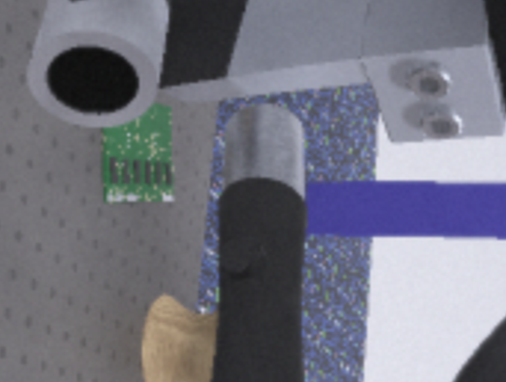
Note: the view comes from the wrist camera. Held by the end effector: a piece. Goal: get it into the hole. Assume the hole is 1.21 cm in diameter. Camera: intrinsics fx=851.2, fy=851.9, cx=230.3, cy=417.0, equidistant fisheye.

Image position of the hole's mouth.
(92, 81)
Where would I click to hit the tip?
(264, 130)
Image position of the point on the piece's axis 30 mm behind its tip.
(260, 312)
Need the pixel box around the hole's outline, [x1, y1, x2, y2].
[48, 47, 136, 113]
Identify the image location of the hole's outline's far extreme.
(92, 113)
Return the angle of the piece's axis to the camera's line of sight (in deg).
44 degrees
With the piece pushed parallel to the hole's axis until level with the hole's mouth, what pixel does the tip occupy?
(264, 119)
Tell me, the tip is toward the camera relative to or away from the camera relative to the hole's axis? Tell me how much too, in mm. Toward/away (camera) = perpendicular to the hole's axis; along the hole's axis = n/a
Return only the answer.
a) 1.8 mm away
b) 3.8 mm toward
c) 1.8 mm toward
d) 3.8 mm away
d
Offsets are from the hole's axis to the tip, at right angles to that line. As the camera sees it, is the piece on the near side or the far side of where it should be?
the far side
